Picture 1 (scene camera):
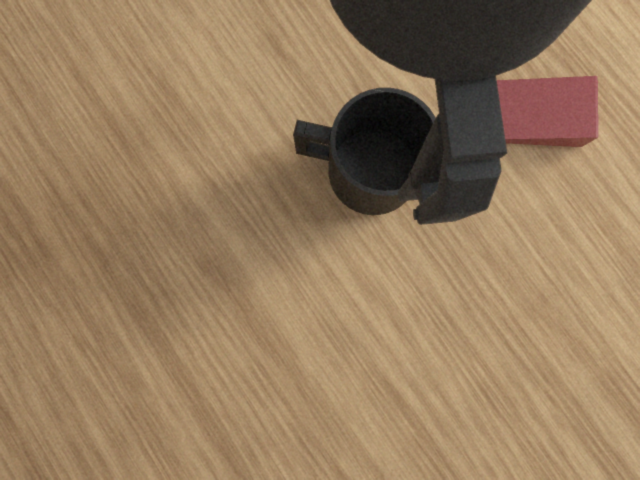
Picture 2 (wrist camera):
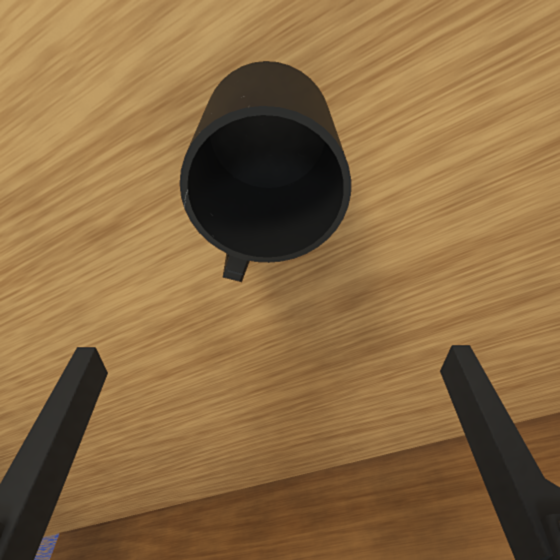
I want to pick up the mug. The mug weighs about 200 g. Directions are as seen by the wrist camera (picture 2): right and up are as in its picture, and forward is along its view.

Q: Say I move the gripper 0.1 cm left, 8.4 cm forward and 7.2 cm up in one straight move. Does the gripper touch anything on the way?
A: No.

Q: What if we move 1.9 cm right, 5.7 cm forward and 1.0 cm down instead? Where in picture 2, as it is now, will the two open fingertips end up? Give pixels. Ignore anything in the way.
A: (203, 355) and (431, 353)

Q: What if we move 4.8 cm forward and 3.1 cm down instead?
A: (155, 411) and (396, 409)
